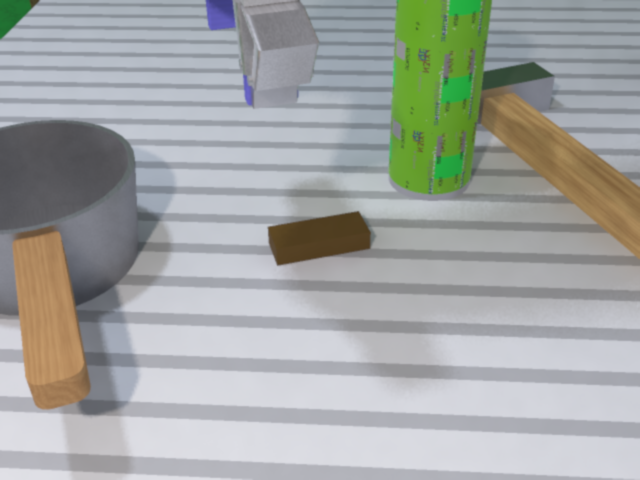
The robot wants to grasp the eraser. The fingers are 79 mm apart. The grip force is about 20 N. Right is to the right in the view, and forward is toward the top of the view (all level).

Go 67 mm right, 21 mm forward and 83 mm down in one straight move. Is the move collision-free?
Yes.
